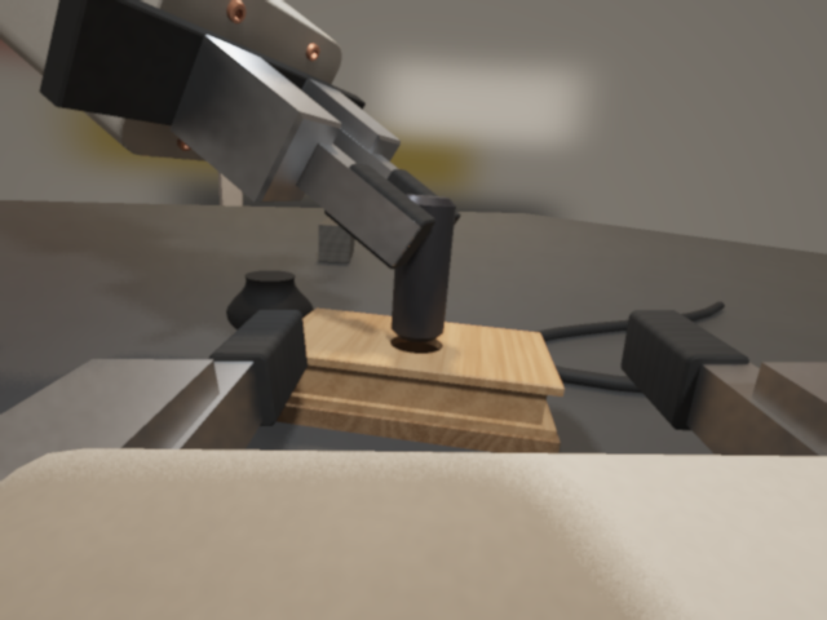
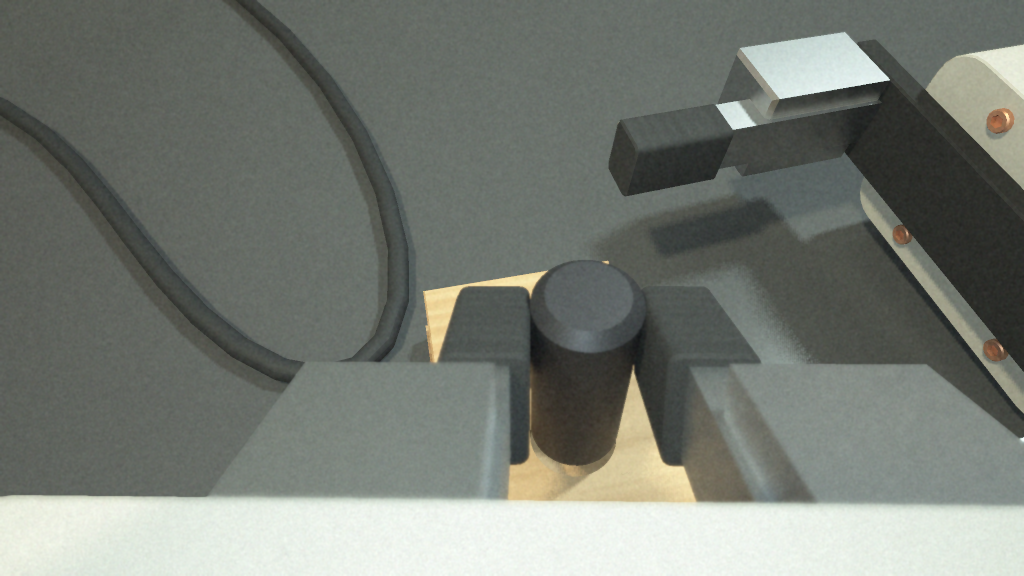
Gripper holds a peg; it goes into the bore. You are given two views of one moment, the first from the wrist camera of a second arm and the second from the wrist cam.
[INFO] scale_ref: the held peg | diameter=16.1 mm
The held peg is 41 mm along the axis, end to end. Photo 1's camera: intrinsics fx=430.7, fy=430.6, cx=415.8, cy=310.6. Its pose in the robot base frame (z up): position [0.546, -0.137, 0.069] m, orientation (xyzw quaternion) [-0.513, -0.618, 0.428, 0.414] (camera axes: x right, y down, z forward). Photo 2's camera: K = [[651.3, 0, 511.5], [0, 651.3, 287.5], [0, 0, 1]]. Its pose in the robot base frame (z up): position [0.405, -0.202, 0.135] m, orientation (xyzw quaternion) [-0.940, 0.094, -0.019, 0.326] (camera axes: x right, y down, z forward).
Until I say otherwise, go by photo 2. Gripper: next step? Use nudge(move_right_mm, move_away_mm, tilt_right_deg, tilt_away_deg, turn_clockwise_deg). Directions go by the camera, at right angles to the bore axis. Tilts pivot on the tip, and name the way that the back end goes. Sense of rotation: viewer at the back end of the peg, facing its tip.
nudge(0.0, 0.1, 0, 0, 0)
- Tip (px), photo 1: [416, 335]
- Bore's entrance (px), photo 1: [416, 343]
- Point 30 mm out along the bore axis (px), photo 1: [424, 245]
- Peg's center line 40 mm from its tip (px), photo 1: [427, 199]
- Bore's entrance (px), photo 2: [572, 434]
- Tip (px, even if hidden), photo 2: [573, 428]
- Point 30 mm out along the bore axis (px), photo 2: [582, 348]
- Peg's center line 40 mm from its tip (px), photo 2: [588, 299]
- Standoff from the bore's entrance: 2.7 mm
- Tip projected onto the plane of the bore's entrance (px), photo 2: [572, 435]
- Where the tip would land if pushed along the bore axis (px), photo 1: [416, 343]
